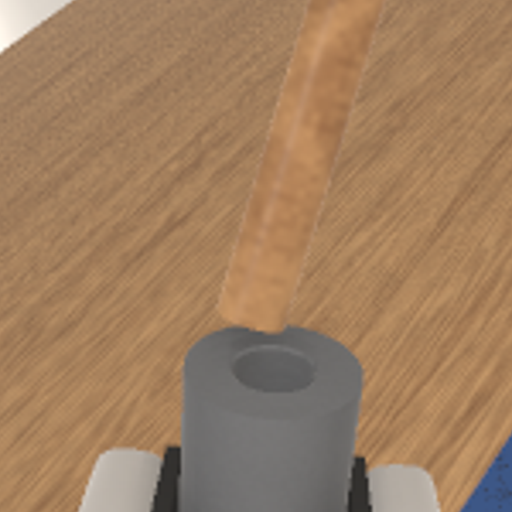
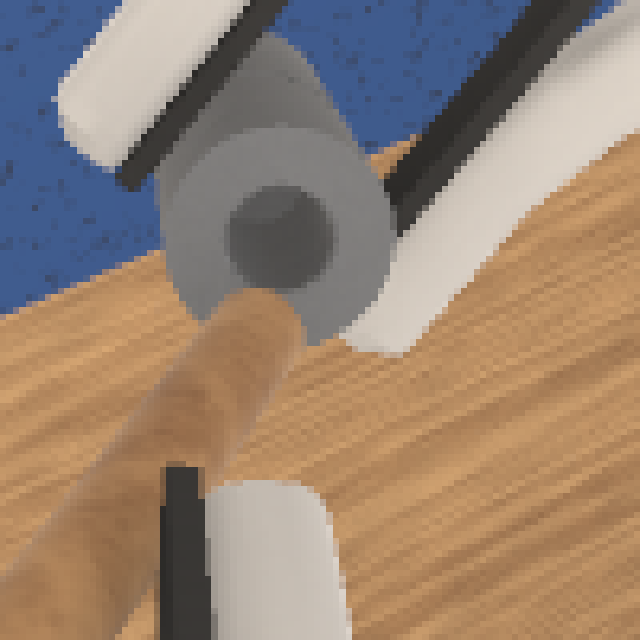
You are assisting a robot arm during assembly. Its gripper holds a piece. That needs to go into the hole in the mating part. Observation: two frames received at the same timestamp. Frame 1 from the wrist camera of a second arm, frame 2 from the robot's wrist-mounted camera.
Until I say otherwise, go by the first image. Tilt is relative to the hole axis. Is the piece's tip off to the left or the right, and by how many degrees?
The left, 12°

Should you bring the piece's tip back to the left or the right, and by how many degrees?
The right, 12°

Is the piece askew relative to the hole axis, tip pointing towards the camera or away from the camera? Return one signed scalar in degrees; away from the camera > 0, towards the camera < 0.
-14

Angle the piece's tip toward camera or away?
away

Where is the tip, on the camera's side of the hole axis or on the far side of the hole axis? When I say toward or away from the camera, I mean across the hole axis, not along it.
Far side

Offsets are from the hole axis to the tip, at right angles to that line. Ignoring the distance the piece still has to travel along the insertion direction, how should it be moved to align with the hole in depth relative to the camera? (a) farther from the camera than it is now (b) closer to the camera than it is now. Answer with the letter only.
b

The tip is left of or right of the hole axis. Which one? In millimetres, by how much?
Left, 2.6 mm

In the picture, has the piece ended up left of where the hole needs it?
Yes
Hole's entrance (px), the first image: [273, 368]
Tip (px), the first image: [250, 318]
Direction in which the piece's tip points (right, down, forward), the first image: [-0.29, 0.94, 0.19]
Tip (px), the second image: [256, 333]
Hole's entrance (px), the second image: [280, 240]
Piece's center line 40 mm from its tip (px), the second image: [84, 573]
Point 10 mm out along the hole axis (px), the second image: [292, 276]
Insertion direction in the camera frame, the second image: [-0.01, -0.17, 0.99]
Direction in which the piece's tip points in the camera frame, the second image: [0.30, -0.23, 0.93]
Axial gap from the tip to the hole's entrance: 1.6 mm
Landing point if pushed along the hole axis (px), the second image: [255, 327]
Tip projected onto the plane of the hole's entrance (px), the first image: [249, 332]
